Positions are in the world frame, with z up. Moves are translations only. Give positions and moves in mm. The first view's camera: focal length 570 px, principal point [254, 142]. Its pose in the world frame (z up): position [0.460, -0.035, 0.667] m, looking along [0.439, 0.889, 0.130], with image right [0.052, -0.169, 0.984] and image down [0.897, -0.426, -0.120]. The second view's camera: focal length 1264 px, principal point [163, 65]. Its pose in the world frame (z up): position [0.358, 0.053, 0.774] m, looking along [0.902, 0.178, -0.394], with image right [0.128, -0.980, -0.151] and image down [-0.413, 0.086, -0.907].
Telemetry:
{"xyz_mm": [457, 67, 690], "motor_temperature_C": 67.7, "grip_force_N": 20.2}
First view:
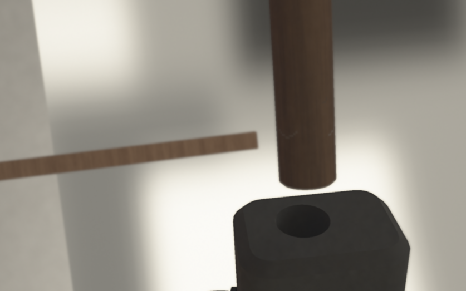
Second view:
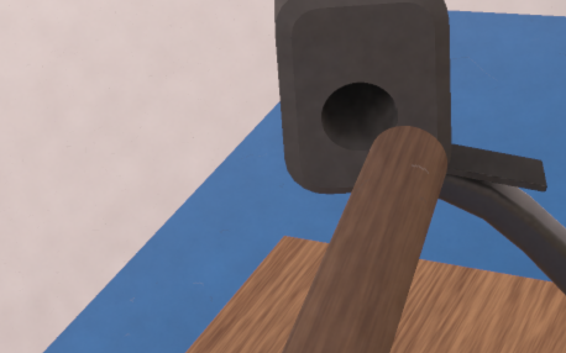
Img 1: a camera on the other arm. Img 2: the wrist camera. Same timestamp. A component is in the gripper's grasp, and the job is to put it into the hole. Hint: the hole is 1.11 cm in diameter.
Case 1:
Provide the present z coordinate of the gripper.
690 mm
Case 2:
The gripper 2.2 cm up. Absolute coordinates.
[457, 67, 712]
